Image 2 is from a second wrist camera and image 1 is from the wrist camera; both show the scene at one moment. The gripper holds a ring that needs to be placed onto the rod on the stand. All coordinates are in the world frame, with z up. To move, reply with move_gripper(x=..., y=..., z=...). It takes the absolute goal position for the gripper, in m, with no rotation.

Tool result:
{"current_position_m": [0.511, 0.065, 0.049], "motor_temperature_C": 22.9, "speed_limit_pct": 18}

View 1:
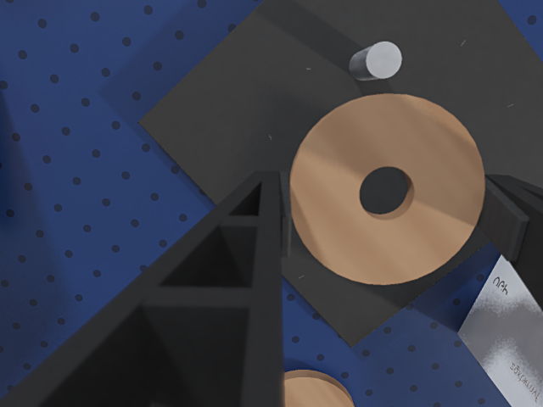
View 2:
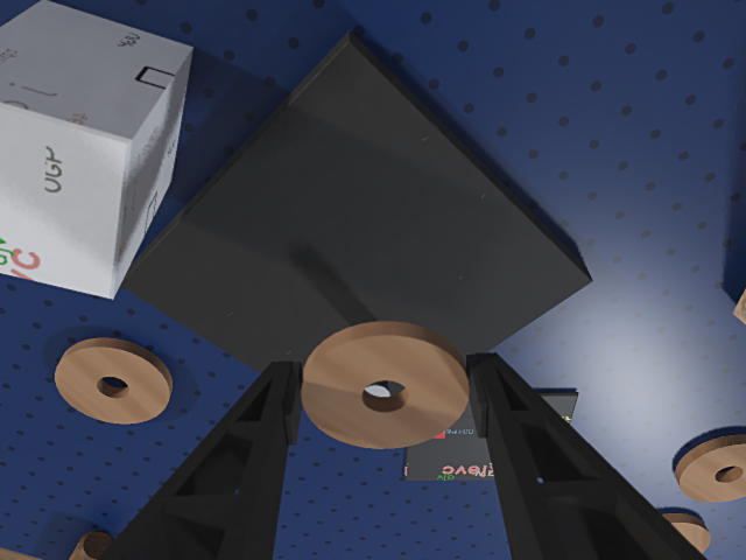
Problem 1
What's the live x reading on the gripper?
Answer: 0.511

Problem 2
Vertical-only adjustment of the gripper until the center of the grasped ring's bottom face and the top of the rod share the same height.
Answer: move_gripper(x=0.511, y=0.065, z=0.030)

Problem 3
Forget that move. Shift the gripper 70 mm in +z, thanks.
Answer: move_gripper(x=0.511, y=0.065, z=0.119)
